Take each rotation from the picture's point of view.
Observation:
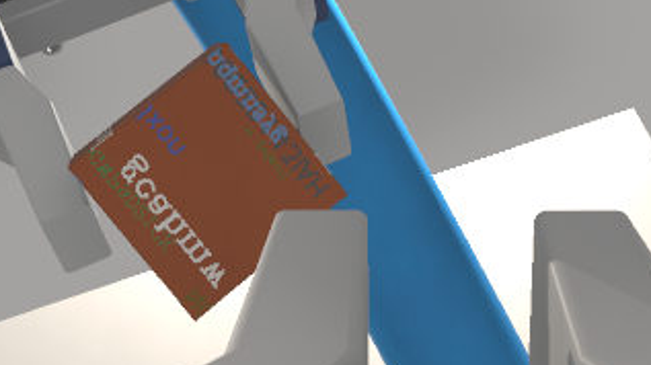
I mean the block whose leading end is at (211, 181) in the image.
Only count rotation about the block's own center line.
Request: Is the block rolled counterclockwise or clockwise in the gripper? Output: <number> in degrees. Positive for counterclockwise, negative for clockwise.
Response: 17
